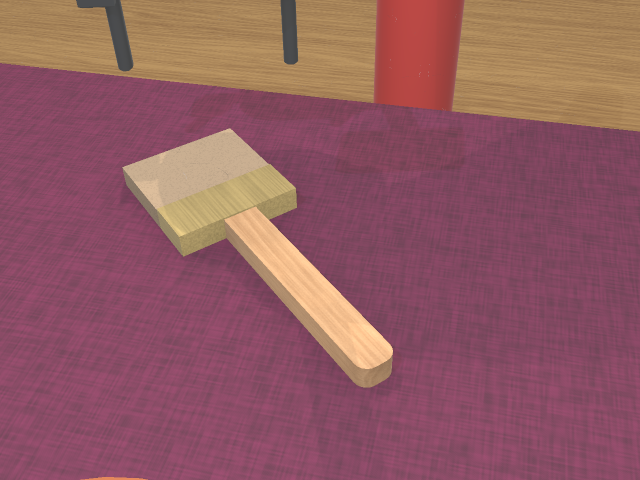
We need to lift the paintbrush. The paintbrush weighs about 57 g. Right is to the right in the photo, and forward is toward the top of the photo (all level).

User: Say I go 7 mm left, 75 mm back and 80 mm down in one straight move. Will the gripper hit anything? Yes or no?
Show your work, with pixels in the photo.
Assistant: Path of the gripper's tip: (208, 64) to (198, 275)
Height above the table: 60 mm to -21 mm
After 65 mm, a finger hits the paintbrush at (286, 189).
Answer: Yes
